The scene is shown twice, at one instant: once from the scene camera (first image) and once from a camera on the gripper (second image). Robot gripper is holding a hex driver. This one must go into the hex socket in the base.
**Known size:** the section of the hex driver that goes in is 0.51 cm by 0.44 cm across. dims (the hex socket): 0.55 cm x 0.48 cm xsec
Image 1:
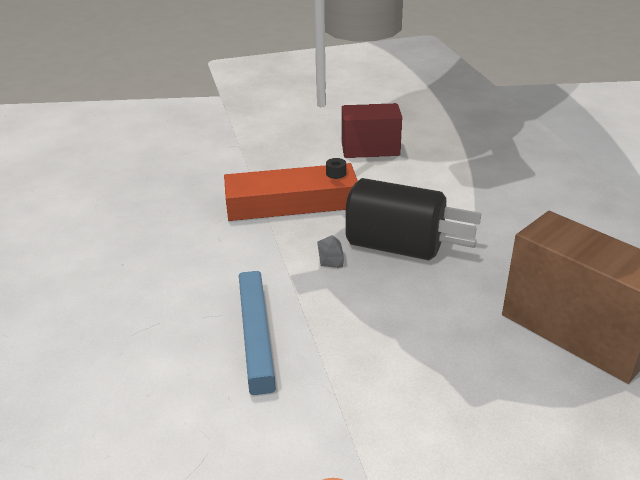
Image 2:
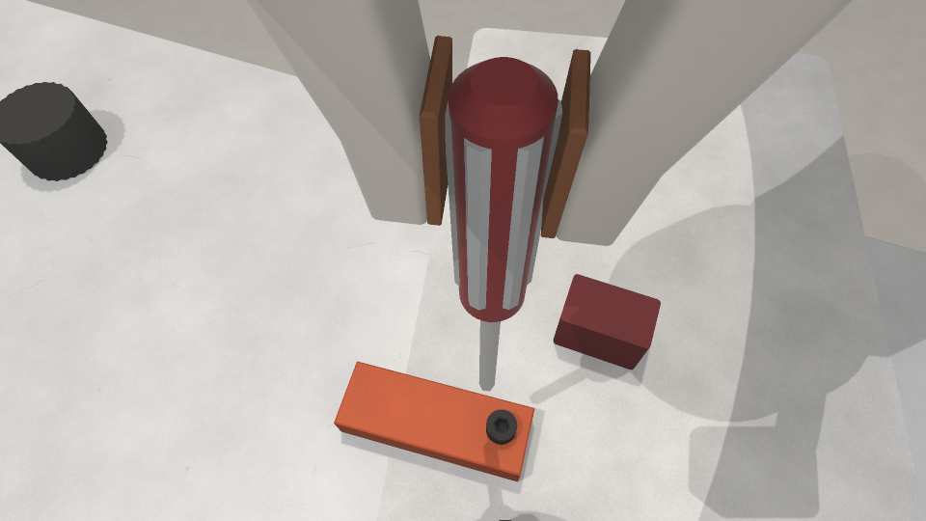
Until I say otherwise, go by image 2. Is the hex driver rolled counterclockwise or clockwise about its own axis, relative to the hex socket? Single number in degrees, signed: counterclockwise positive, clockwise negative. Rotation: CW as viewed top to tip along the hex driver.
8
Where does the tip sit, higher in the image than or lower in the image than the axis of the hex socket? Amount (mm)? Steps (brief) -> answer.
Tip at (486,384), hex socket at (501,424)
Gap along the axis ≈ 34.4 mm
Pushed straight in, it lands at (485,411)
Its miss has a component of 13.4 px up in the image
Scale that way ≈ 2.64 px/mm
Offset = 13.4 / 2.64 = 5.1 mm
=> 5.1 mm higher
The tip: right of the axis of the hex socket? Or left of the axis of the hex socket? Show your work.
Tip at (486,384), hex socket at (501,424)
Gap along the axis ≈ 34.4 mm
Pushed straight in, it lands at (485,411)
Its miss has a component of 16.1 px left
Scale that way ≈ 2.63 px/mm
Offset = 16.1 / 2.63 = 6.1 mm
=> Left
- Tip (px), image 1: (321,105)
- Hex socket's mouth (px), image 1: (336,162)
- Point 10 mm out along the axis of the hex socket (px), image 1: (335,147)
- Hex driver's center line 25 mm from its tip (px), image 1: (320,61)
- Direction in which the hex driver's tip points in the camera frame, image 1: [0.02, 0.82, 0.58]
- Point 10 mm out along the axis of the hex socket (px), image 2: (502,418)
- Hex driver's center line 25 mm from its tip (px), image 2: (488,359)
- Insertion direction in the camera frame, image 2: [0.02, 0.48, 0.88]
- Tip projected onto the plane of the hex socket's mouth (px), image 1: (322,161)
